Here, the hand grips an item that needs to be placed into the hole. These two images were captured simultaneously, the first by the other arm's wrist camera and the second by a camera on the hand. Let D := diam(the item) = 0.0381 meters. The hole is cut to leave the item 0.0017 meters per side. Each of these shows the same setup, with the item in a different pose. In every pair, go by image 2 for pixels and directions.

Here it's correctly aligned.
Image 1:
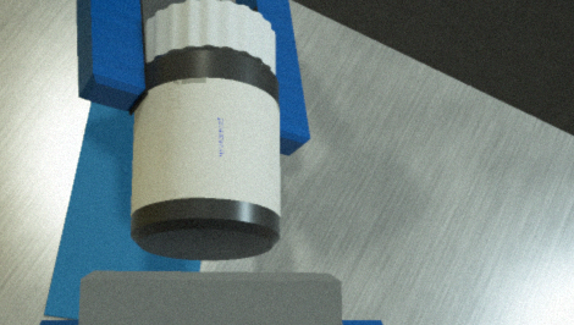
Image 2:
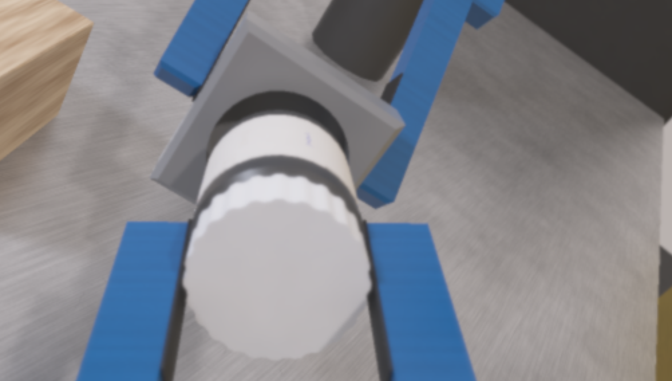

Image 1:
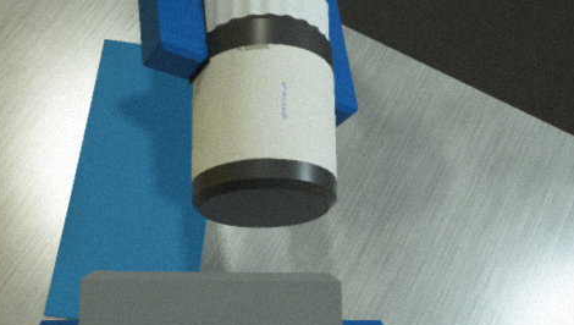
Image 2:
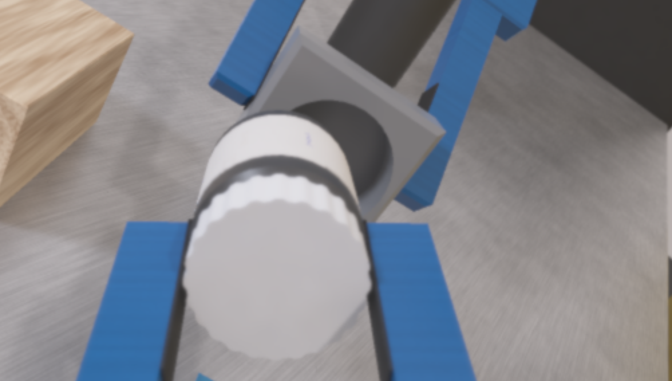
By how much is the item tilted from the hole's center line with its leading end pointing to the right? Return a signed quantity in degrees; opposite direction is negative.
0

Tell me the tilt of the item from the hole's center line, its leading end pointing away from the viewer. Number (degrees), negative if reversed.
-1

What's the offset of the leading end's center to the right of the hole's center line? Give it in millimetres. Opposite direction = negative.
-14.0

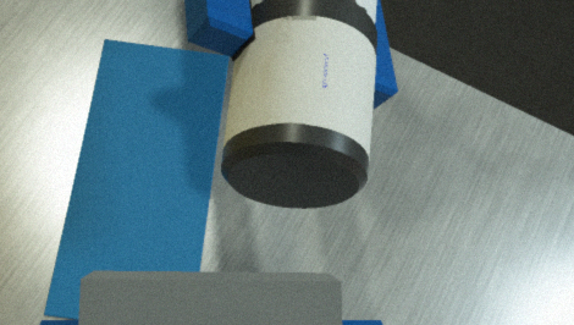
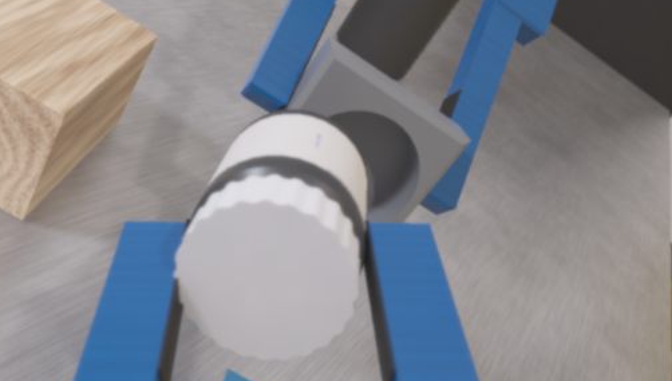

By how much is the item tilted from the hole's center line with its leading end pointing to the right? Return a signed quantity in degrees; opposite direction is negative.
+7

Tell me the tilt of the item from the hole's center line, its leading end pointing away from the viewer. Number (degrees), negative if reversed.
+2

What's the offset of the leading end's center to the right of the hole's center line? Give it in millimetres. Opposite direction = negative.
-16.9

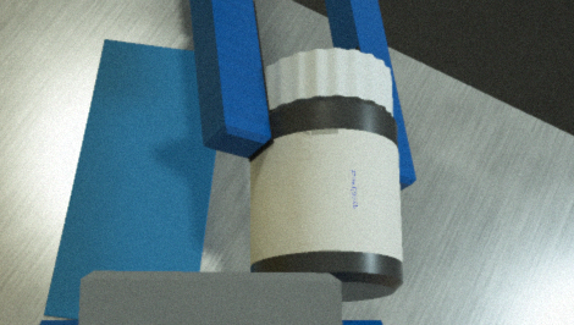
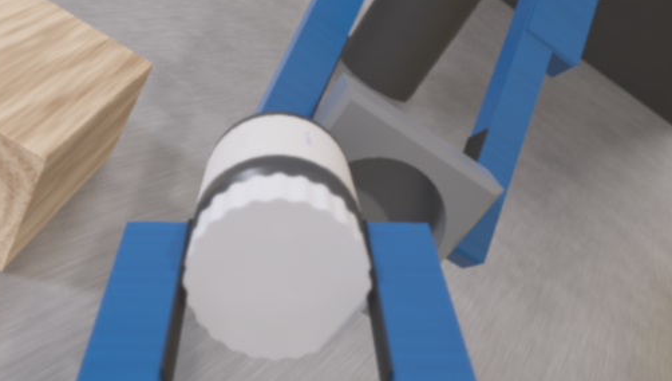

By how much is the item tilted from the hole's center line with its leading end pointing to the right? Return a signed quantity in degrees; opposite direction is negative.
0

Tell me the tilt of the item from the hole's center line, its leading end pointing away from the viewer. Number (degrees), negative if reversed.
0

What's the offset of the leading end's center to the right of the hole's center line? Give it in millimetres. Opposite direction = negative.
-23.7

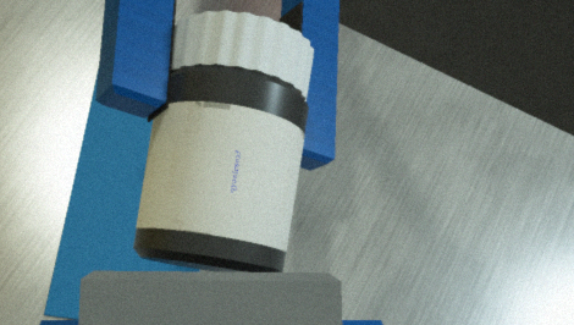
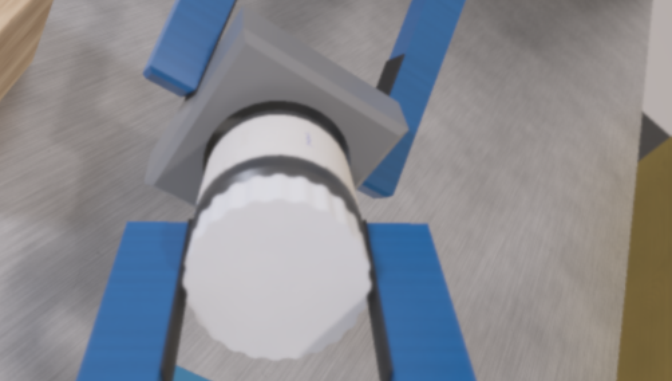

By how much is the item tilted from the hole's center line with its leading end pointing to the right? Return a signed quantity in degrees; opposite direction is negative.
+1

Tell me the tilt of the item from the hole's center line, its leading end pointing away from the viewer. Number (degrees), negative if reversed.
+12

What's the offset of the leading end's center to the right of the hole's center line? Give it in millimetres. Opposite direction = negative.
+0.1
